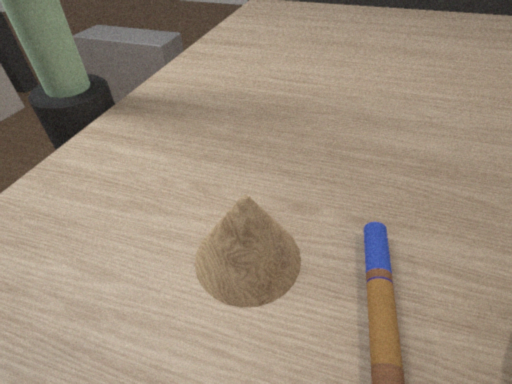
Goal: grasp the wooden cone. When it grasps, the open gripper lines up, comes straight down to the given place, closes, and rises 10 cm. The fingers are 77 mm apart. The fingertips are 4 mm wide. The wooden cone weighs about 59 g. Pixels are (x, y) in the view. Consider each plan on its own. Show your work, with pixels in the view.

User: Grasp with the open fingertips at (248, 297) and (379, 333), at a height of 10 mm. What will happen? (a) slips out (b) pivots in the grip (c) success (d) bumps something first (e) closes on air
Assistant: Way in: a finger hits the marker at (387, 325).
Answer: d

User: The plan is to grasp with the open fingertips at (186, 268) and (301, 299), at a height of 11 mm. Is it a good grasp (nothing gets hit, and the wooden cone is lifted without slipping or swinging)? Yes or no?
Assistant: Way in: clear.
The fingers overlap it by 11 mm from their tips.
They meet a corner or a slope.
That's too steep for friction to hold.
Answer: No
